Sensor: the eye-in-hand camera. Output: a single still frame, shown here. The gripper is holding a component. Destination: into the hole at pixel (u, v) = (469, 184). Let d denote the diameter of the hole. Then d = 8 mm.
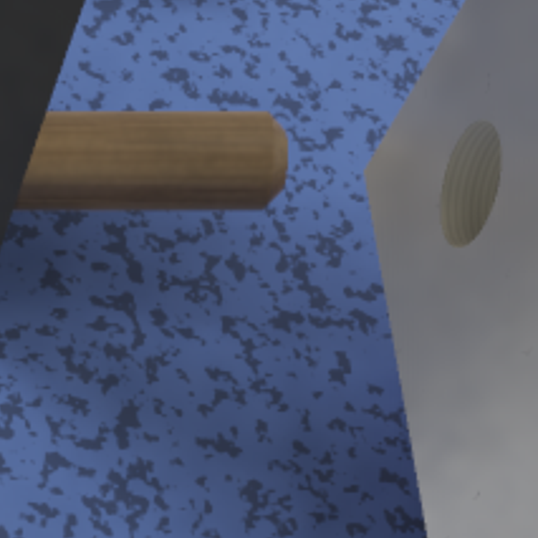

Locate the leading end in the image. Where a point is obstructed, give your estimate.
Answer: (281, 160)
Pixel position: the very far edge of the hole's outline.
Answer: (443, 180)
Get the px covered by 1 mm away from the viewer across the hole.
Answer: 6.9
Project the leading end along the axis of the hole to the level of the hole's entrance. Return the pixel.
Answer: (317, 166)
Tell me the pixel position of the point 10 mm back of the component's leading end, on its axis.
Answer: (149, 160)
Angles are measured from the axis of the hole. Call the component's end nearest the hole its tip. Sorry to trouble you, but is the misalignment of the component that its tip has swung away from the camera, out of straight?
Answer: No
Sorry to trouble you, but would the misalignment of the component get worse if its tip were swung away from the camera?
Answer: No
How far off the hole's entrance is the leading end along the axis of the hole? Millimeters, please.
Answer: 2.9 mm
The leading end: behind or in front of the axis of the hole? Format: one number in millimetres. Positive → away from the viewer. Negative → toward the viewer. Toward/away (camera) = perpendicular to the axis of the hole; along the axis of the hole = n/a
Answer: 26.6
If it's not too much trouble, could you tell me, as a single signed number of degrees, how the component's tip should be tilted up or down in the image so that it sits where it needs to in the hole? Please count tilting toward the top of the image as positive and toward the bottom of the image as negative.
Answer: -8°
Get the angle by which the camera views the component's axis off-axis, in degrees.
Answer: 78
